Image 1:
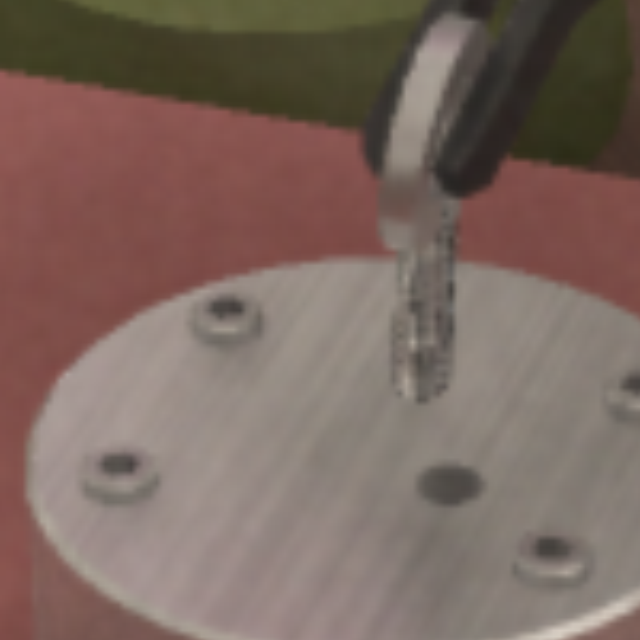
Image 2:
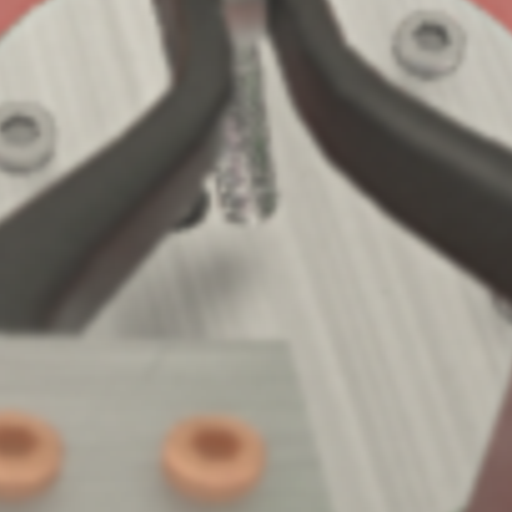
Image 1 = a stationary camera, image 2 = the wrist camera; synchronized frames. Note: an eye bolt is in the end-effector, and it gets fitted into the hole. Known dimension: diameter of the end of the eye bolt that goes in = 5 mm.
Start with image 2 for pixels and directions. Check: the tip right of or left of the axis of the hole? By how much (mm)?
6.1 mm right

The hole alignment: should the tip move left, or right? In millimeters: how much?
6.1 mm left

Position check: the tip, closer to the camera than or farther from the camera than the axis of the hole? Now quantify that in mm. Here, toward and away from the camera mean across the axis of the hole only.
2.4 mm closer

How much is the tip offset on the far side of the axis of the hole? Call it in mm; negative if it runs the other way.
-2.4

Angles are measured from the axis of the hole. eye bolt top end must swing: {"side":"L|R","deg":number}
{"side":"R","deg":14}

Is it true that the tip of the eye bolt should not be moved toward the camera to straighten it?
Yes

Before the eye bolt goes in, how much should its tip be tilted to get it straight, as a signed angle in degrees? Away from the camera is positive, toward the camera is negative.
+11°

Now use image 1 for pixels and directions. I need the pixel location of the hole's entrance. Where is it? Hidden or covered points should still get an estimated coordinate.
(450, 484)

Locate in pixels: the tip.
(420, 380)

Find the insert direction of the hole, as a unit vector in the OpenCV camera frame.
[0.01, 0.79, 0.61]

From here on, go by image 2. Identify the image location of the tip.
(249, 205)

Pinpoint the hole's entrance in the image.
(176, 201)

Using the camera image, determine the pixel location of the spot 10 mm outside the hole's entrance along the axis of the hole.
(186, 146)

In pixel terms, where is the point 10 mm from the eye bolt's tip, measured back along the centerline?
(237, 123)

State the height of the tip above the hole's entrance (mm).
6.5

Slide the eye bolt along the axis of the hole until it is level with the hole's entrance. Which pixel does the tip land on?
(239, 239)

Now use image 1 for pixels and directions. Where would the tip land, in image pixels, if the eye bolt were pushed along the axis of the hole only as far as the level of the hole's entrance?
(420, 444)

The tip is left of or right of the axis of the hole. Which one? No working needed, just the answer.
left
